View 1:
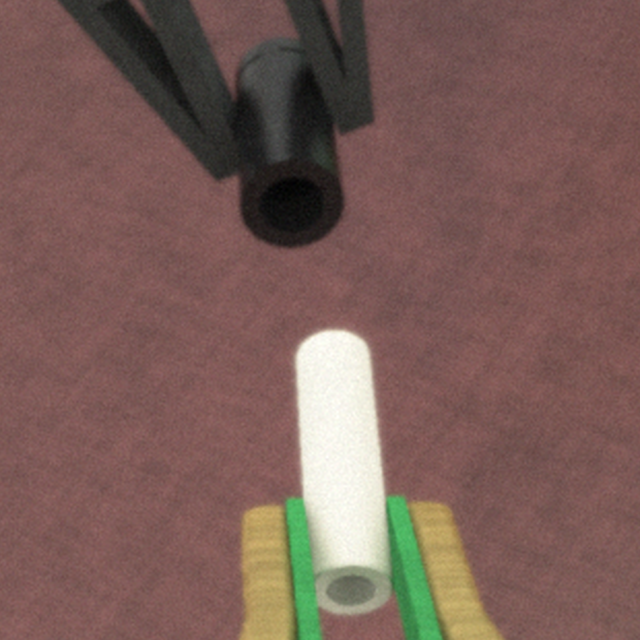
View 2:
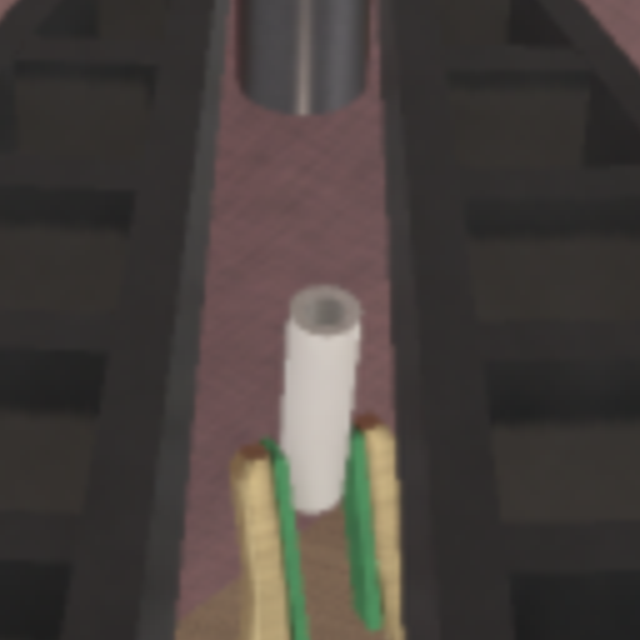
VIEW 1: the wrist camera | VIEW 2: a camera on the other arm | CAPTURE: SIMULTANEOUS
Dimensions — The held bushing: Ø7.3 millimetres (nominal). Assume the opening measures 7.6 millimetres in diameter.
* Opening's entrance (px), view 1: [292, 205]
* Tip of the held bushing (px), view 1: [332, 358]
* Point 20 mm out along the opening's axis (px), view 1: [301, 312]
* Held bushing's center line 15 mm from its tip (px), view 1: [341, 469]
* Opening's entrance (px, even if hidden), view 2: [301, 76]
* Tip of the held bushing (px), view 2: [325, 310]
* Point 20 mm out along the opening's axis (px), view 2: [298, 240]
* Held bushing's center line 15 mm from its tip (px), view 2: [317, 407]
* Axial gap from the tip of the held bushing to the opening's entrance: 29 mm
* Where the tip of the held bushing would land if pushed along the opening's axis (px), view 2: [333, 79]
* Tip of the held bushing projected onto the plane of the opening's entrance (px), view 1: [314, 194]

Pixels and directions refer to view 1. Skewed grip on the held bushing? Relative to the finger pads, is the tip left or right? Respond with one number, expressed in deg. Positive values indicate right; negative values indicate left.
1

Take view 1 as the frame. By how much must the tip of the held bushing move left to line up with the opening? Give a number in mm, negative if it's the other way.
3

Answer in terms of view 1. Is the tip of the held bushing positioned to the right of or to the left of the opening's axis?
Right

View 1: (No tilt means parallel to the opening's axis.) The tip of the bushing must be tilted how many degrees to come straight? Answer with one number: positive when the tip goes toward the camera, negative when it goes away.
-3°

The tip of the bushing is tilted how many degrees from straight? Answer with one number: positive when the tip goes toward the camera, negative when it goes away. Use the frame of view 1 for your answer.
+3°

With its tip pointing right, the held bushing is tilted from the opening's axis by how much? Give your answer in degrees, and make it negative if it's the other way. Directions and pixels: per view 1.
1

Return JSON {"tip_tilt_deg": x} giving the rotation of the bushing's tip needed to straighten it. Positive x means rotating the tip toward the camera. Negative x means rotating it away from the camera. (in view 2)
{"tip_tilt_deg": -2}

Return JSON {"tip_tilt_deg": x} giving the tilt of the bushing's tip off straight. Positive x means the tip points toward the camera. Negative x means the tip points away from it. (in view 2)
{"tip_tilt_deg": 2}
